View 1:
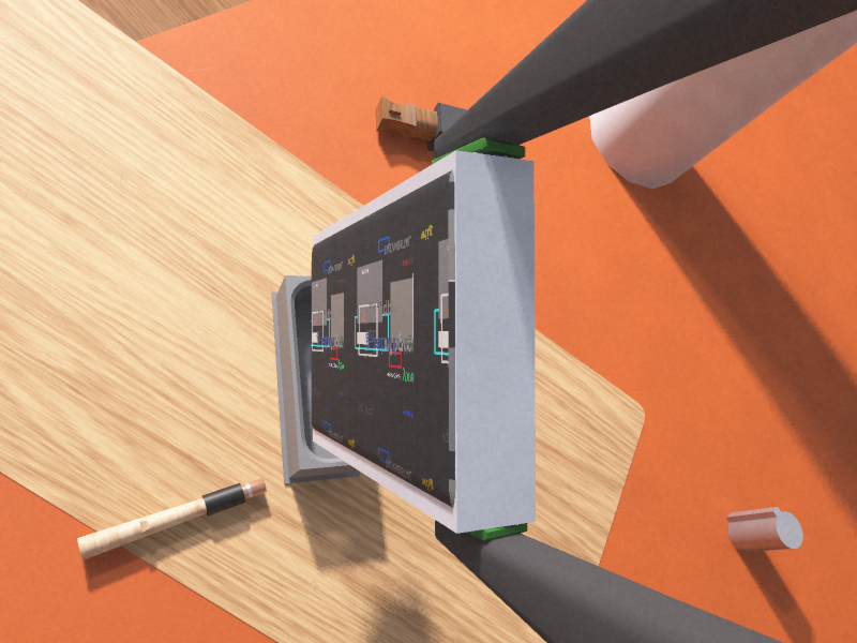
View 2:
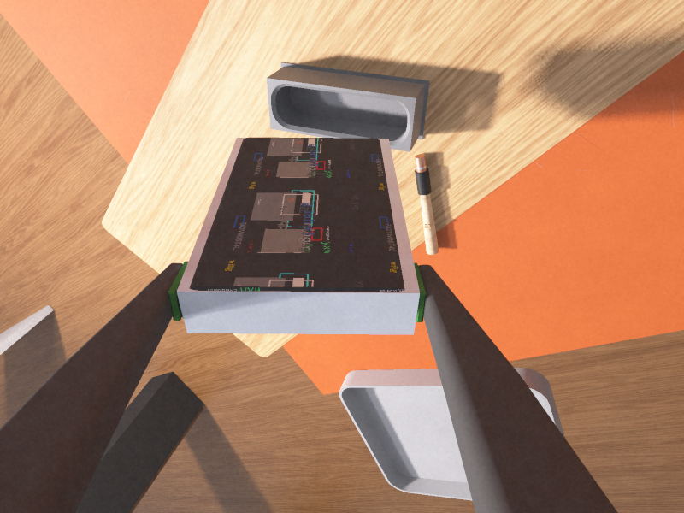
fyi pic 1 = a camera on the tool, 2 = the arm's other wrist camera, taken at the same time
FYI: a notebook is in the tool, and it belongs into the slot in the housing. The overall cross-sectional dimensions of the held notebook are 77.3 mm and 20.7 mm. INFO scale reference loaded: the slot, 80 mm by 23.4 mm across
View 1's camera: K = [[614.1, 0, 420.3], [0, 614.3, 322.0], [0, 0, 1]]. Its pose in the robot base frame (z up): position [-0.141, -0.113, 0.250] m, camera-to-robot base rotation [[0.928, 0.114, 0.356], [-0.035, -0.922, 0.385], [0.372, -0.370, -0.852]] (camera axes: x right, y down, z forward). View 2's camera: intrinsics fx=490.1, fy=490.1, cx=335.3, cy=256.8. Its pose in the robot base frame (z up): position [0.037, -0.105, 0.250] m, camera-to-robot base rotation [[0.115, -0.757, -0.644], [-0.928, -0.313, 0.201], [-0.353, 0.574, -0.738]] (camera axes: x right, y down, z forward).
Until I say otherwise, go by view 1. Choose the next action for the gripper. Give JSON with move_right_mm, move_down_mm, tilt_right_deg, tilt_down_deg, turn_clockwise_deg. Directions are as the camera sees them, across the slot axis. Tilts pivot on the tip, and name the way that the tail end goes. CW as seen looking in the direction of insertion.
{"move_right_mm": 5.9, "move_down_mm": -2.4, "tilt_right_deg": -4, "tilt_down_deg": -20, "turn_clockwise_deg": 0}
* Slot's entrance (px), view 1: (326, 366)
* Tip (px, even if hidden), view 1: (337, 336)
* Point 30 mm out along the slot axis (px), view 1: (344, 342)
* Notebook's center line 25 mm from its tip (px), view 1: (357, 336)
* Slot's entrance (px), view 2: (337, 114)
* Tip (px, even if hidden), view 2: (312, 155)
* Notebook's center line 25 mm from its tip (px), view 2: (310, 178)
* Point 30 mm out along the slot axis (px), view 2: (317, 135)
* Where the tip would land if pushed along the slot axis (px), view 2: (339, 125)
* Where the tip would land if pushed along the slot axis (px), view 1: (313, 369)
